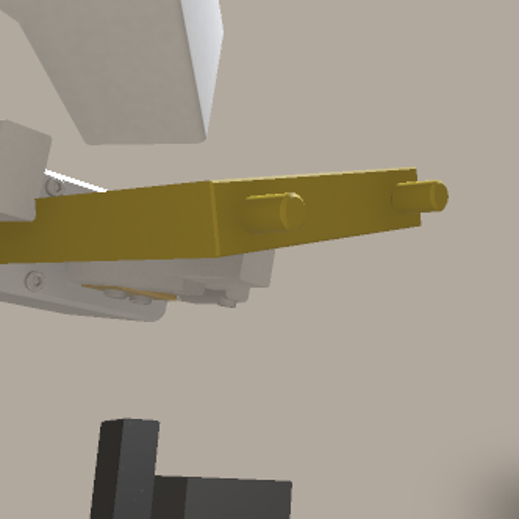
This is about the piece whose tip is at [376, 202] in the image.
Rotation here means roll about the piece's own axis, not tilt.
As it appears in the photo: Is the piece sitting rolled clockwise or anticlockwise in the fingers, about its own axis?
Anticlockwise
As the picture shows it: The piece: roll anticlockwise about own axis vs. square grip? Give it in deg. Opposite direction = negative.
19
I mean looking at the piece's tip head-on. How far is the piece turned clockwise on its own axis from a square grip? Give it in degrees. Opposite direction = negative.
-19
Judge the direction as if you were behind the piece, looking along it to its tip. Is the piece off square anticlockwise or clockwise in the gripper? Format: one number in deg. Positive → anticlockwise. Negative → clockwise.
-19
